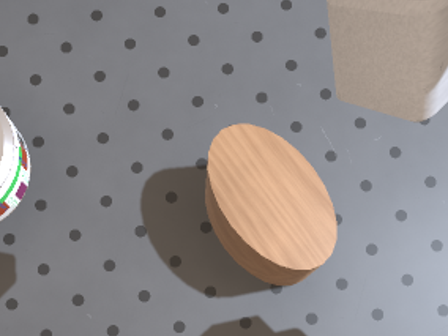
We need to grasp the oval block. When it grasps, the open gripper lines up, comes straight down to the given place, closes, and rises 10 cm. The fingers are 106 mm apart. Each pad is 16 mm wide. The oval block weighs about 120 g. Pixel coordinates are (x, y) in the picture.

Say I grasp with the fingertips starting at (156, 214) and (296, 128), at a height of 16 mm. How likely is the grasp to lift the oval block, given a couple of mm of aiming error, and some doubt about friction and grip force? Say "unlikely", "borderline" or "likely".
borderline
